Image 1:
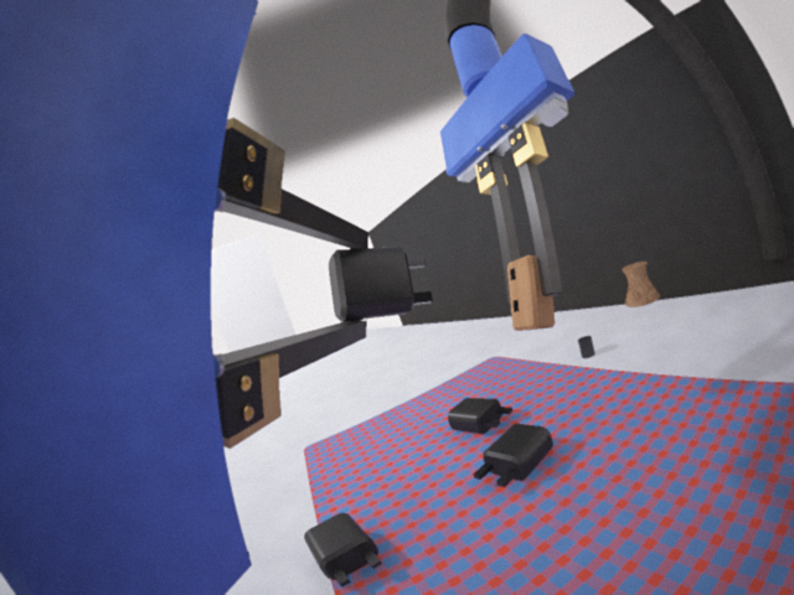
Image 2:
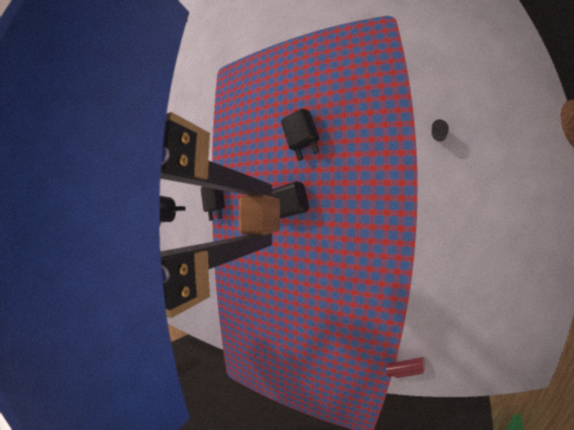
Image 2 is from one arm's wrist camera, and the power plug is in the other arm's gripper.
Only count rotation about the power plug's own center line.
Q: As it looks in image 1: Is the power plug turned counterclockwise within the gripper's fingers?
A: Yes

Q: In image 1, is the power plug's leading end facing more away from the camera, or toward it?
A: Away

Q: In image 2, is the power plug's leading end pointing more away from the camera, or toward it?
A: Toward
